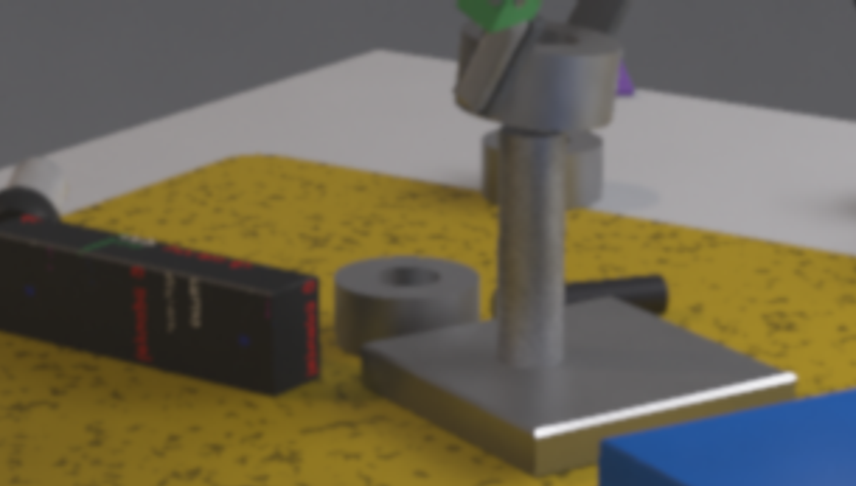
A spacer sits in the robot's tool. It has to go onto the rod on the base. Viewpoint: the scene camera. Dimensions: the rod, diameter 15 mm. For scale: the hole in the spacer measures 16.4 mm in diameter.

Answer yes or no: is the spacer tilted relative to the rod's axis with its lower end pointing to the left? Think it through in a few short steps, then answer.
Lower end at [533, 110]
10 mm back along its center line: [538, 65]
If it were straight, that would be at [534, 64]
The difference has a component of 4.6 px to the right
At about 4.62 px/mm, that's 4.6 / 4.62 = 1.0 mm
Its rear end leans asin(1.0 / 10) = 6° that way, so its lower end points to the left
Answer: Yes

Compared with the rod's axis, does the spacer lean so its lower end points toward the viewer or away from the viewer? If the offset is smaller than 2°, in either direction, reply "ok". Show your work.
If it were straight, the spacer would be seen about 77° from end-on
It's seen about 77° from end-on
Its rear end leans 77 - 77 = 0°
Answer: ok
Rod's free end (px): [532, 129]
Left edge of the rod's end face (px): [498, 128]
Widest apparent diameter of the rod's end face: 68 px
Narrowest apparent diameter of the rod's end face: 17 px
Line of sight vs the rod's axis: 76°
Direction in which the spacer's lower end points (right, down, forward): [-0.12, 0.90, 0.41]
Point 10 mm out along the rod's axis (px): [533, 83]
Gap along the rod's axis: 4.1 mm
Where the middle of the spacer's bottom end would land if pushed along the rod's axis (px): [533, 129]
